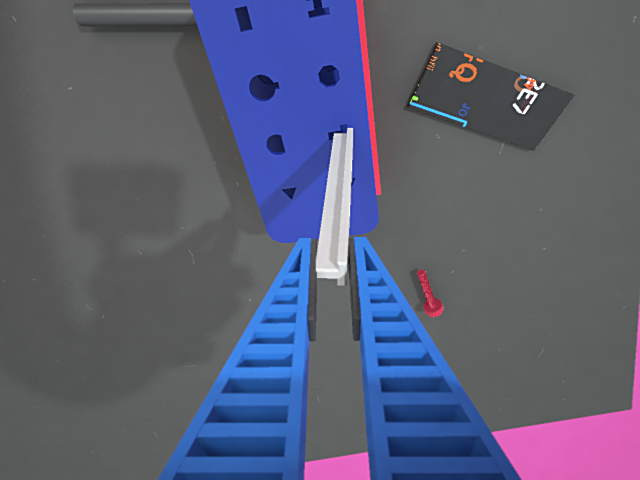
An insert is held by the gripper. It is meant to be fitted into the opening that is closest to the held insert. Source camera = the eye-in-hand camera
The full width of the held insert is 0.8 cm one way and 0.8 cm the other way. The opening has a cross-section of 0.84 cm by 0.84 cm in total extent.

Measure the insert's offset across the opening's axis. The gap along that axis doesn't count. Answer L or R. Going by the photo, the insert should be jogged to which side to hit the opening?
L
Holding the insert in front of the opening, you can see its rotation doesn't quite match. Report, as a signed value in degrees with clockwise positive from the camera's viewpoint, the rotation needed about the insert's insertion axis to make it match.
-8 degrees
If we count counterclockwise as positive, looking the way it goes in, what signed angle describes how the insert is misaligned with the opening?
-8°
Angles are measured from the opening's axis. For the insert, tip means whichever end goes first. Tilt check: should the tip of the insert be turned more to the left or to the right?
left
